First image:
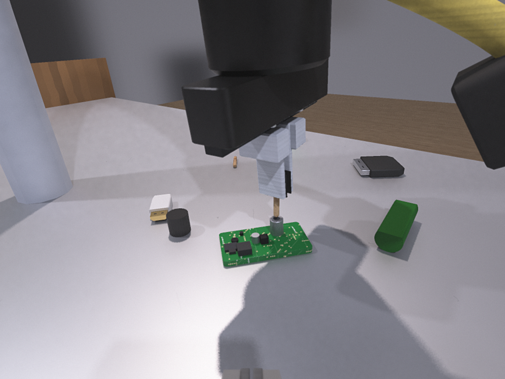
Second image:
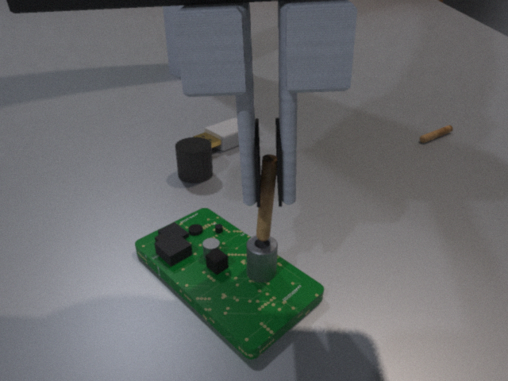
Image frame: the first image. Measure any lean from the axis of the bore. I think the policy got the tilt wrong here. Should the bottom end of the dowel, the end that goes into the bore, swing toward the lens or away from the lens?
away

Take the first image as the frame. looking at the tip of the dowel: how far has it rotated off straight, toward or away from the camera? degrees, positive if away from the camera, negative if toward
-2.2°

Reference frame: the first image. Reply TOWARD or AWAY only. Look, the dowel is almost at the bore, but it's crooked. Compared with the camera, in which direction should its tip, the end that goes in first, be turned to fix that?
AWAY
